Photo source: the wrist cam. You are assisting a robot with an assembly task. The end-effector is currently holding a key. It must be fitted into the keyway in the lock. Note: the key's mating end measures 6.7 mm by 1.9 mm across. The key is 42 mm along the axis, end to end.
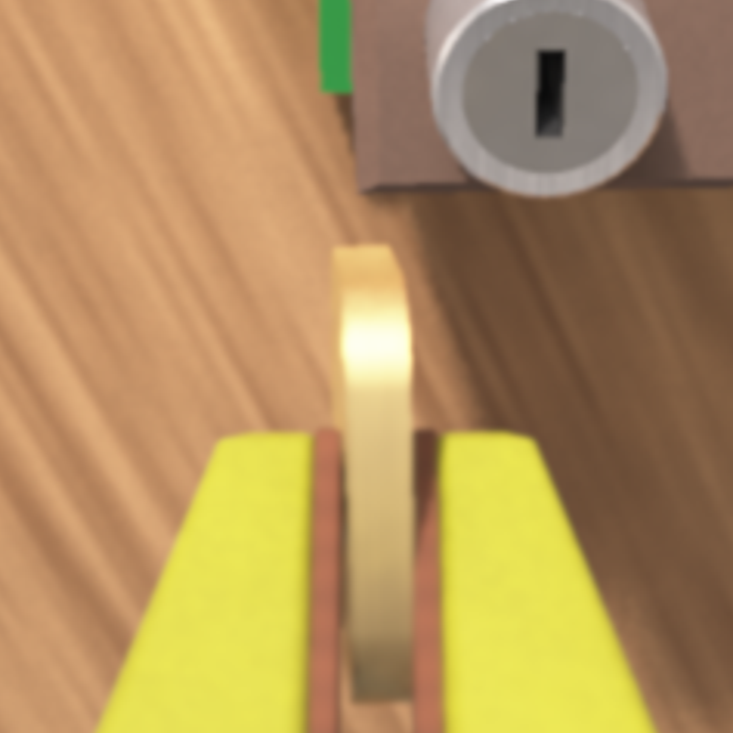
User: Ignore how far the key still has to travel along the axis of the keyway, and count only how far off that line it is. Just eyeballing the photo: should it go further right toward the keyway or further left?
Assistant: It should go further right.
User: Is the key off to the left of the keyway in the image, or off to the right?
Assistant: It's off to the left.
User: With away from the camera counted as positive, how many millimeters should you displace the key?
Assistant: -7.3 mm
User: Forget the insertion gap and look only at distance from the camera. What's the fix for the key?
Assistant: Move it toward the camera.
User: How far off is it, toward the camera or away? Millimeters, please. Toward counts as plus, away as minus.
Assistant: -7.3 mm
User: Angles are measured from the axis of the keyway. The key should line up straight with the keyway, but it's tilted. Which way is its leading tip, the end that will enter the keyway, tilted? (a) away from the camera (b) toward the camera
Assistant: a
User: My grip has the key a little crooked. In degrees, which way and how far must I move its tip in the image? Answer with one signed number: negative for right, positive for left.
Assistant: -4°
